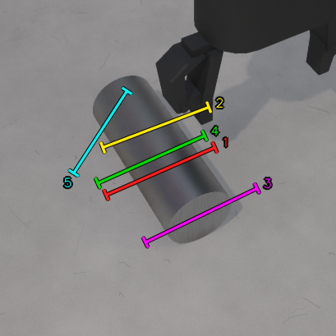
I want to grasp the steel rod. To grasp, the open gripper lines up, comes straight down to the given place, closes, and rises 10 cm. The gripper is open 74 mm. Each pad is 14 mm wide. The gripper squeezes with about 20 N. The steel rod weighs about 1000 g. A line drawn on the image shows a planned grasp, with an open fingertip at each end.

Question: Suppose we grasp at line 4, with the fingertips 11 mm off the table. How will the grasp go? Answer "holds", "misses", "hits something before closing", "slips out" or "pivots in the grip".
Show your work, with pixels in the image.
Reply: Open fingertips: (97, 183) and (204, 135)
Way in: clear.
The fingers overlap it by 30 mm from their tips.
Width at the pads: 40 mm
Once gripped, the pads press on it head-on.
Weight: about 1000 g
Center of mass: (158, 155), 7 mm horizontally from the middle of where it's gripped
The pads can hold that.
Answer: holds
